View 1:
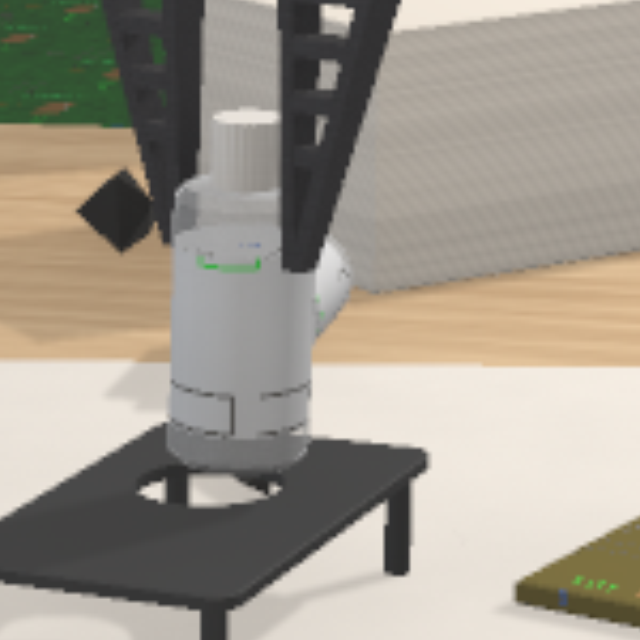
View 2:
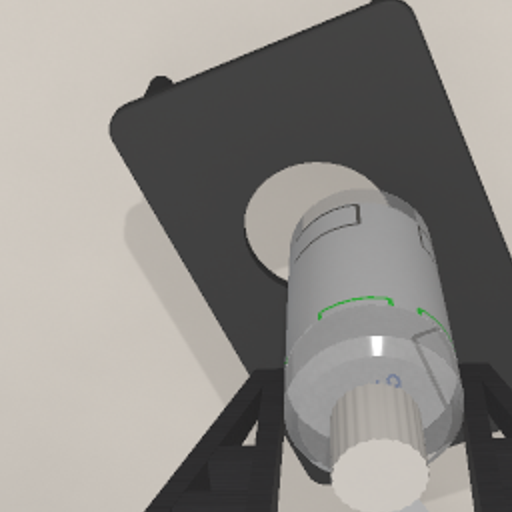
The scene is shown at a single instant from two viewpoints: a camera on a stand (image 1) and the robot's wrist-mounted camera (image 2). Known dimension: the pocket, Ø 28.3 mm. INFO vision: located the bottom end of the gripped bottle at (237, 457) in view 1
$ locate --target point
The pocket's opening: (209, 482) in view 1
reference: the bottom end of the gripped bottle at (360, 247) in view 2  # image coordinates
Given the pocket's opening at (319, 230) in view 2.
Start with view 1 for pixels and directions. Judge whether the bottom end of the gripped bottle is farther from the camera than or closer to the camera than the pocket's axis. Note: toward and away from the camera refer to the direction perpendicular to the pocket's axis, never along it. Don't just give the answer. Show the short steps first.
View 1: leading end at (237, 457), pocket at (209, 482)
View 2: leading end at (360, 247), pocket at (319, 230)
Let g be the gap along the axis, d the offset away from view 1's camera, and s the offset to the right in view 1
s ≈ 5.3 mm
In view 1 it looks 4.6 mm out along the axis: 0.96 g + 0.29 d = 4.6
In view 2 it looks 7.7 mm across the axis (right is positive): -0.78 d + 0.62 s = 7.7
Solving: g = 6.5 mm, d = -5.7 mm
So: Closer
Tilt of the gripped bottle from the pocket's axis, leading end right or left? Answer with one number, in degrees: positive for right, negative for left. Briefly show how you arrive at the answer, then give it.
Leading end at (237, 457)
50 mm back along its center line: (246, 188)
If it were straight, that would be at (237, 187)
The difference has a component of 8.7 px right
At about 5.62 px/mm, that's 8.7 / 5.62 = 1.5 mm
Its tail end leans asin(1.5 / 50) = 2° that way, so its leading end points left
So: -2
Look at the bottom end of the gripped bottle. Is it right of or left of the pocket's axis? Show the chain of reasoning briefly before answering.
Leading end at (237, 457), pocket at (209, 482)
Gap along the axis ≈ 6.6 mm
Pushed straight in, it lands at (237, 491)
Its miss has a component of 28.2 px right
Scale that way ≈ 5.36 px/mm
Offset = 28.2 / 5.36 = 5.3 mm
So: Right
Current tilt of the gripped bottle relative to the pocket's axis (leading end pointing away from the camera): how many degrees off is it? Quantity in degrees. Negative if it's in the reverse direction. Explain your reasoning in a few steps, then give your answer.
If it were straight, the gripped bottle would be seen about 73° from end-on
It's seen about 72° from end-on
Its tail end leans 73 - 72 = 1° closer to the camera, so its leading end points farther from the camera
So: 1
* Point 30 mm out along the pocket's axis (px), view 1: (208, 325)
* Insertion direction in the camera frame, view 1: [0.05, 0.90, 0.43]
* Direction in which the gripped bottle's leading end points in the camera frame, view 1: [0.02, 0.89, 0.45]
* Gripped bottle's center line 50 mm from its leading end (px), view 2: (375, 417)
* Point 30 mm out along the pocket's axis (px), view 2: (313, 318)
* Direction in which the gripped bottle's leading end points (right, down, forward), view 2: [-0.05, -0.50, 0.87]
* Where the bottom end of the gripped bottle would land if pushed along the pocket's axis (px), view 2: (360, 230)
